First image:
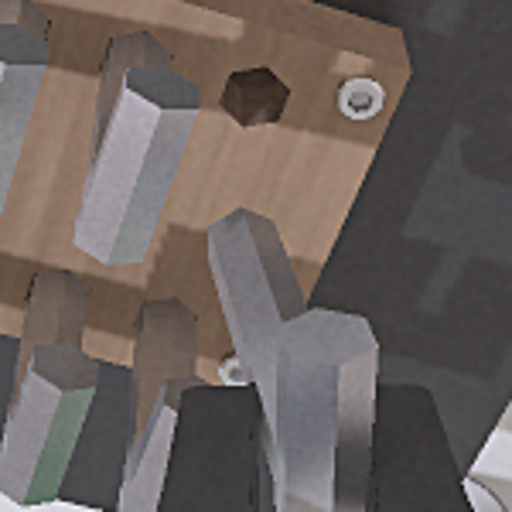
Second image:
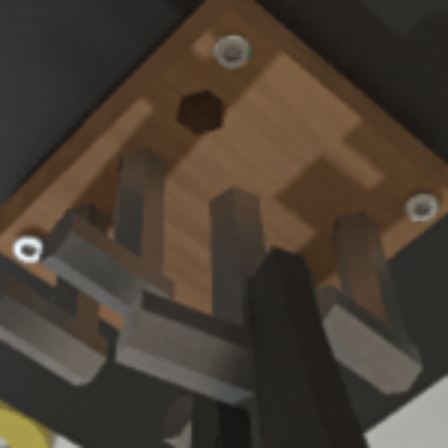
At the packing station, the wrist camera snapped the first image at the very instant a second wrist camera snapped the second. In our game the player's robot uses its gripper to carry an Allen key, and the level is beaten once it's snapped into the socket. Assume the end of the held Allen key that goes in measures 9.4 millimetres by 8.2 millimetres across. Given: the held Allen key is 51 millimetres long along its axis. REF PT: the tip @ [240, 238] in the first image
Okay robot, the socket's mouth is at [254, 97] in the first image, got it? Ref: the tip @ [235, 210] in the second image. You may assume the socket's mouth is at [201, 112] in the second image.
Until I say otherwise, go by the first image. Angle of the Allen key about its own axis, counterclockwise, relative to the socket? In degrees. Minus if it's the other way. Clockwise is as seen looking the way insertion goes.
18
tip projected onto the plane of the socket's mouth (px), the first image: [237, 139]

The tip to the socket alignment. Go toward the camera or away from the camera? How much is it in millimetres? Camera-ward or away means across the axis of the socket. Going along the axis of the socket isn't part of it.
toward, 6.5 mm

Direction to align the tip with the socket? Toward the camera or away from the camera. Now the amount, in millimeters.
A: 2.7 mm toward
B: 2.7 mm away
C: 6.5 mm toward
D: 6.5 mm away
C
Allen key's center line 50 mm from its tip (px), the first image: [329, 499]

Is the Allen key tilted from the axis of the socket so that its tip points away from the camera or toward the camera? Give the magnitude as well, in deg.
away, 4°
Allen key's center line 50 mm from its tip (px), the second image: [249, 386]
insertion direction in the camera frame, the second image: [0.00, -0.54, 0.84]
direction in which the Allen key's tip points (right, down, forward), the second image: [0.01, -0.38, 0.92]

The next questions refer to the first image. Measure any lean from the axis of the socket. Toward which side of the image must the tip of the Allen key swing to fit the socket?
Right

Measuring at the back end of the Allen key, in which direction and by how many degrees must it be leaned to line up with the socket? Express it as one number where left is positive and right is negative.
+9°
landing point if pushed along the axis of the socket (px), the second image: [229, 134]
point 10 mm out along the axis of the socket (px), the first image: [256, 134]

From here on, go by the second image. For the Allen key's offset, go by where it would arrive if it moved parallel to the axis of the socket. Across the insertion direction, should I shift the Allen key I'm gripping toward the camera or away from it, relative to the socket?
I should shift it toward the camera.
